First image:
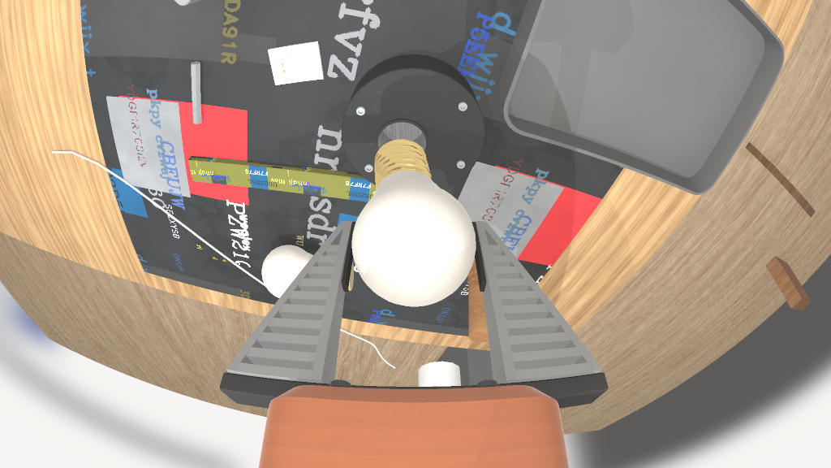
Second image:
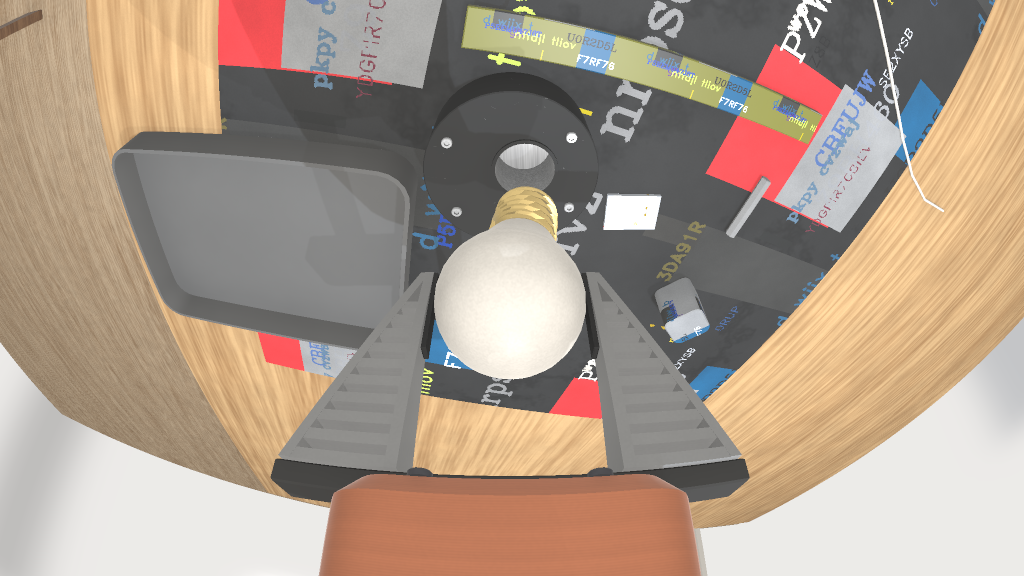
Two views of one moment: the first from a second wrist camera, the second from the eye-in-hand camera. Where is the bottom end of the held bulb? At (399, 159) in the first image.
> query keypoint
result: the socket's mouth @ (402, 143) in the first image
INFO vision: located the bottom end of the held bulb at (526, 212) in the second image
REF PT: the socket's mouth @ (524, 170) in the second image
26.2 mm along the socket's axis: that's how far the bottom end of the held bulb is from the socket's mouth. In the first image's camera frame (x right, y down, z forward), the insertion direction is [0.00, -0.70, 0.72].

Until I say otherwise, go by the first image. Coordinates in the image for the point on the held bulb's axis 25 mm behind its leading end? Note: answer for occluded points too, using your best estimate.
(405, 192)
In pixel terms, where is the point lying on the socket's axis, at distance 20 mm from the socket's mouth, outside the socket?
(400, 162)
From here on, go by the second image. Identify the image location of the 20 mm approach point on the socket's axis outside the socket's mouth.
(526, 193)
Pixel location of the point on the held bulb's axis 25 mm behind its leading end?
(520, 247)
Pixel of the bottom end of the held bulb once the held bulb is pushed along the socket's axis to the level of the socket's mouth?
(525, 180)
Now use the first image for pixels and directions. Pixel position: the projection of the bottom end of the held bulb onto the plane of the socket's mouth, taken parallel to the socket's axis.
(401, 135)
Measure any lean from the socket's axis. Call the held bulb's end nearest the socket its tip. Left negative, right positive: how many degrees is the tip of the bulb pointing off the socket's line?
-7°
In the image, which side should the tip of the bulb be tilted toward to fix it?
Right
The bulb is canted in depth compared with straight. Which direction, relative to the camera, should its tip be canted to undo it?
Away from the camera
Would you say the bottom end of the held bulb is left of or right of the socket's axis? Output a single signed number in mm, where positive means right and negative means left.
-0.6
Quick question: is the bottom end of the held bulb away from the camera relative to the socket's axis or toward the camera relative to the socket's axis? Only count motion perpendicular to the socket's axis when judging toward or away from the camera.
Toward
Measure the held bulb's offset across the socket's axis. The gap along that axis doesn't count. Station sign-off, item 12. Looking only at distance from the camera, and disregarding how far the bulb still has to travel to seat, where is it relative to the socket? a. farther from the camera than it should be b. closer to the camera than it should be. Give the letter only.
b
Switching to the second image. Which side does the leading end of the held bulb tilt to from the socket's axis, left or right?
Right
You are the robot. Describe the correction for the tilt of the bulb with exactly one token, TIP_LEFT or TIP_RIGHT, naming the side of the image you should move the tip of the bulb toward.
TIP_LEFT
